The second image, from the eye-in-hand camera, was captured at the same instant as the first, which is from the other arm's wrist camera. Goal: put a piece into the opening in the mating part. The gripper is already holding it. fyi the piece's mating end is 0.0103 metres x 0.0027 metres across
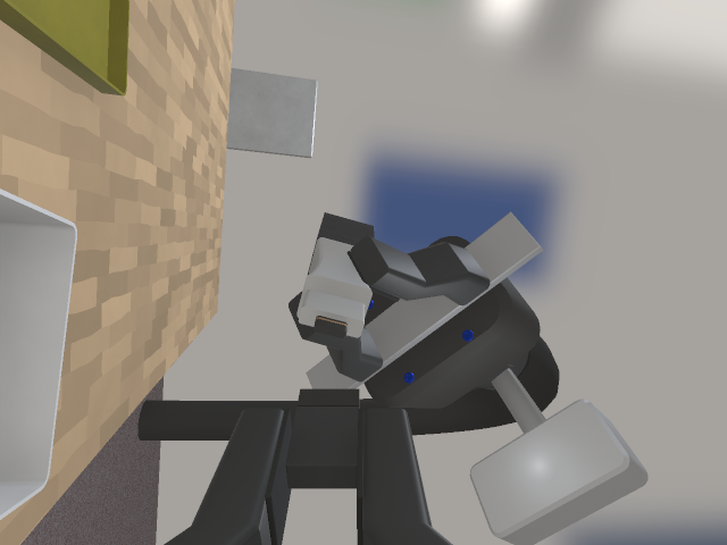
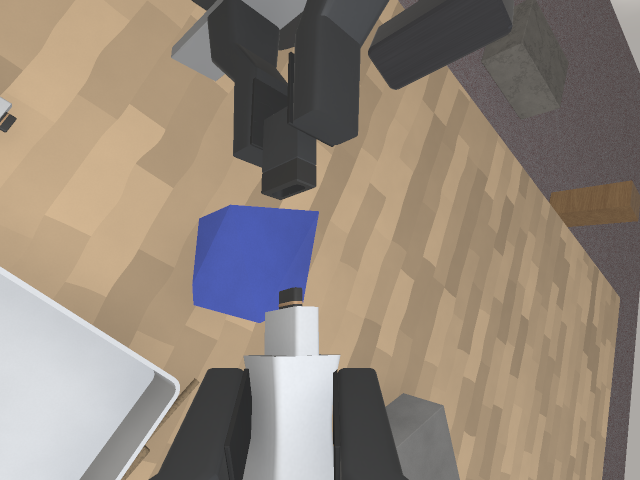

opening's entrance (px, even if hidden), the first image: (330, 399)
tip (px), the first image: (330, 331)
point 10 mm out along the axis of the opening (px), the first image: (332, 374)
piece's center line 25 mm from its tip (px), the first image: (335, 293)
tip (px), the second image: (290, 289)
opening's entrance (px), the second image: (288, 191)
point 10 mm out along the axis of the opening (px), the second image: (287, 225)
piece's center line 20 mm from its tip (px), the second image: (289, 367)
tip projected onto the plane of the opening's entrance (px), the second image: (291, 195)
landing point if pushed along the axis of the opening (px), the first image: (322, 389)
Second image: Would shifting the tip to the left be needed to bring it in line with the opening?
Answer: yes
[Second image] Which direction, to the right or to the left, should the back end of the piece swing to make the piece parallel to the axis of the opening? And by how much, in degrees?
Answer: left, 1°
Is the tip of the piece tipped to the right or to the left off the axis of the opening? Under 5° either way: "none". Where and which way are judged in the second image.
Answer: none
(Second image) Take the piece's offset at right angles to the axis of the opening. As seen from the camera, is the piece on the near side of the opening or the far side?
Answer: far
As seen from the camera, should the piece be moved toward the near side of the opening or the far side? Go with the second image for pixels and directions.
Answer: near
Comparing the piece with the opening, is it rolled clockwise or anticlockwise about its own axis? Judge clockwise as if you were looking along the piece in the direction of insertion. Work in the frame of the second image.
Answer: anticlockwise
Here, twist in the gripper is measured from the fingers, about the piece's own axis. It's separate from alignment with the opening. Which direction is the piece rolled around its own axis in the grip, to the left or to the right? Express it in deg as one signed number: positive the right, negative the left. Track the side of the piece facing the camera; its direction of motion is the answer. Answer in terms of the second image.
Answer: 31
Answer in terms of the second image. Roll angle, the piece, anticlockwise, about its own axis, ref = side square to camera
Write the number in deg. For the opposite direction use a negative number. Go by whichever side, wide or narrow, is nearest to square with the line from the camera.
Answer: -26
